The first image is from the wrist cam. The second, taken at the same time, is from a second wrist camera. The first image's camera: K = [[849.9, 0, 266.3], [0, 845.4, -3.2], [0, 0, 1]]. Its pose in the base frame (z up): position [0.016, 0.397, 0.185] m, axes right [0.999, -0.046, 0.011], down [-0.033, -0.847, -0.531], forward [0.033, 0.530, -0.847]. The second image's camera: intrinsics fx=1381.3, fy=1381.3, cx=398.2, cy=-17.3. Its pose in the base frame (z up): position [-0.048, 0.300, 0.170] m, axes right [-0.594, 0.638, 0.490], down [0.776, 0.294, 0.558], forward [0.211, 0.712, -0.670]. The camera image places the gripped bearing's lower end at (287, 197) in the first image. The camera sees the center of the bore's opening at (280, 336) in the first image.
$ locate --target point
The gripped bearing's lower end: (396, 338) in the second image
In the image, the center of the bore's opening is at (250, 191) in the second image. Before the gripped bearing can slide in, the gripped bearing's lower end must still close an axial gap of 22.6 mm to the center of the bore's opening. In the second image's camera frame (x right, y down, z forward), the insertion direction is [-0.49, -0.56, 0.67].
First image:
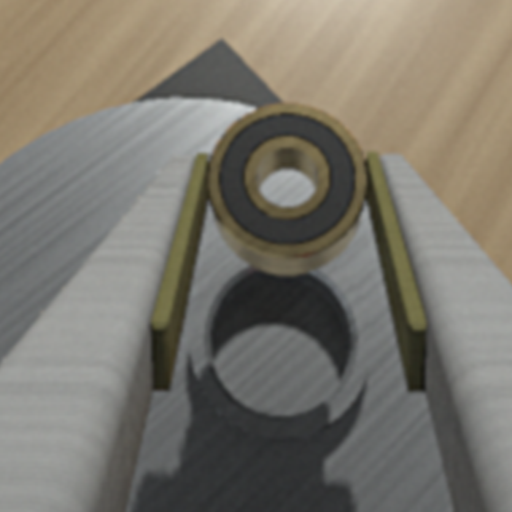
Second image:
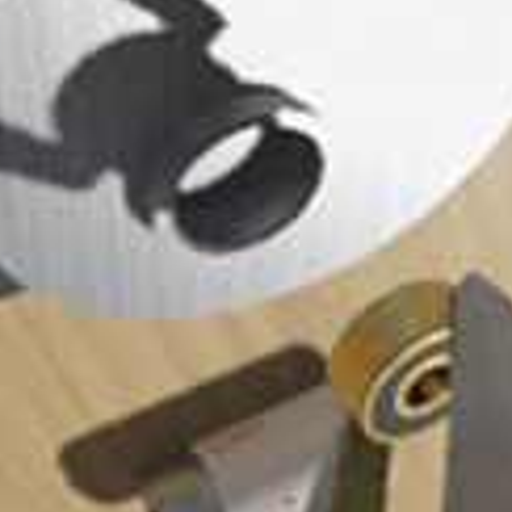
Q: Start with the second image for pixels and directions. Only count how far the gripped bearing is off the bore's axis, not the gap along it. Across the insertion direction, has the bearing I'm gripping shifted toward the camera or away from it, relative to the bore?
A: It has shifted away from the camera.
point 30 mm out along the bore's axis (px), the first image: (287, 284)
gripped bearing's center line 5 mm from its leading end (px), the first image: (287, 184)
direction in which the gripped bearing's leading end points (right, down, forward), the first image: [0.02, 0.52, 0.86]
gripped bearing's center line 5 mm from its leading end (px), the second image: (417, 368)
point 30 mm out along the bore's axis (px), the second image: (363, 368)
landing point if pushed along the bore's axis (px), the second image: (313, 214)
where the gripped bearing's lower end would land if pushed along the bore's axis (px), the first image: (282, 247)
